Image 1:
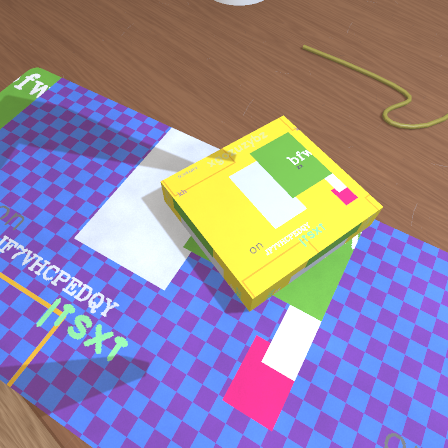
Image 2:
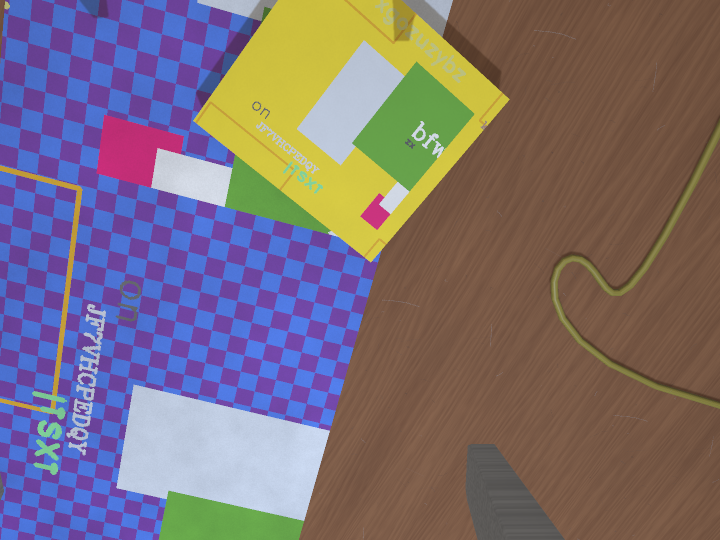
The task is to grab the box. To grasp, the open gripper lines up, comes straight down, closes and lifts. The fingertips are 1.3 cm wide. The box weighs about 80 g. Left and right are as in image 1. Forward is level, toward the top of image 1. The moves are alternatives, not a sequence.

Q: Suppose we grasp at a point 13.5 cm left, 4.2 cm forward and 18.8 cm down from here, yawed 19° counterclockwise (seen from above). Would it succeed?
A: No.

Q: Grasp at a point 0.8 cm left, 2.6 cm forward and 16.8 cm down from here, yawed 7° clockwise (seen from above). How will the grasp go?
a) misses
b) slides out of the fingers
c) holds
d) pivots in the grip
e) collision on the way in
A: a

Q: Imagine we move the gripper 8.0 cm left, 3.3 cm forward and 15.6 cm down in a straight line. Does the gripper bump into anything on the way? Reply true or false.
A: false

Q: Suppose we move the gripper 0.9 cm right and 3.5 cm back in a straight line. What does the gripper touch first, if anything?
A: Nothing

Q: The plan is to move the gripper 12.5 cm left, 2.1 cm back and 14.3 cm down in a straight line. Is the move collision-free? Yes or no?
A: Yes
